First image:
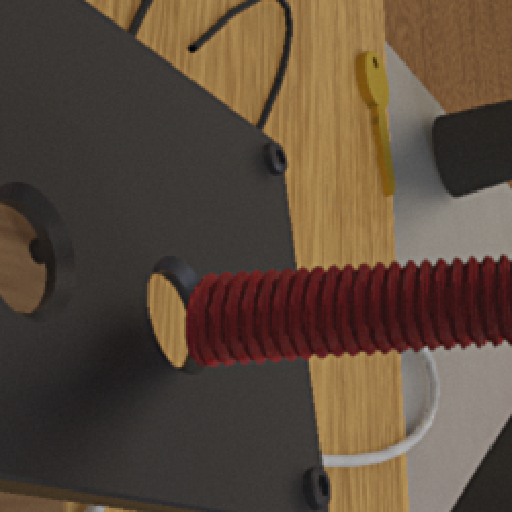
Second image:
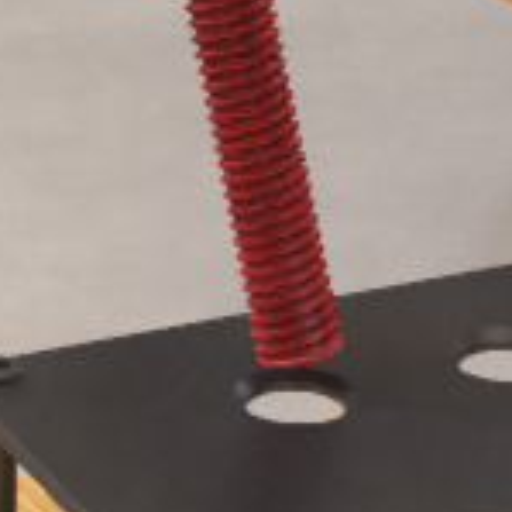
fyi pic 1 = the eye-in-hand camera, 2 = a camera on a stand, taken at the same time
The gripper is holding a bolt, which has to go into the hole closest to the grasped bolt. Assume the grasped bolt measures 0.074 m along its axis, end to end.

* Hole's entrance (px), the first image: (182, 314)
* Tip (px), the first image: (204, 319)
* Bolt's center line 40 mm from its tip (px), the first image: (497, 300)
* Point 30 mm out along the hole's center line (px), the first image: (386, 233)
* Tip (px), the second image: (300, 355)
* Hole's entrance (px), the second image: (295, 394)
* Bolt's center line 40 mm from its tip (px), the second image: (241, 63)
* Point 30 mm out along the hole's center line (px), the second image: (303, 187)
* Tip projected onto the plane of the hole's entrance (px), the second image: (299, 383)
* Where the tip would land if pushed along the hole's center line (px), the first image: (175, 331)
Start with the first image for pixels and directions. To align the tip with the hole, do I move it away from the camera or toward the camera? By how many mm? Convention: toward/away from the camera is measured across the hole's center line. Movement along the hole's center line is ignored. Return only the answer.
Away, 3.0 mm
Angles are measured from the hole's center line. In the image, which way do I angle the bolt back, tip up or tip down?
Tip down
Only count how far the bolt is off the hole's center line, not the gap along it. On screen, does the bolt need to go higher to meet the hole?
Yes
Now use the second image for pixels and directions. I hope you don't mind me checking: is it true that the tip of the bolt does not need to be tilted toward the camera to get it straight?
Yes
